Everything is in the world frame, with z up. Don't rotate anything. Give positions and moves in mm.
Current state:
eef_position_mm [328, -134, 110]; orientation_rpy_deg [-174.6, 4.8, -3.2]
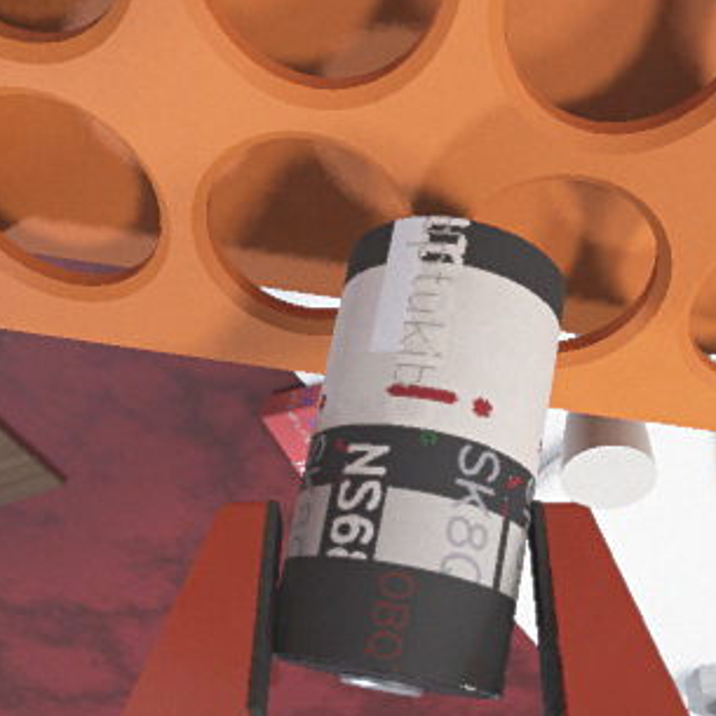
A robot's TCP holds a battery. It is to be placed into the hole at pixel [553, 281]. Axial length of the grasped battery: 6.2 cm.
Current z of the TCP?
110 mm

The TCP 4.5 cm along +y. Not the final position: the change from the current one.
[0, 45, 0]
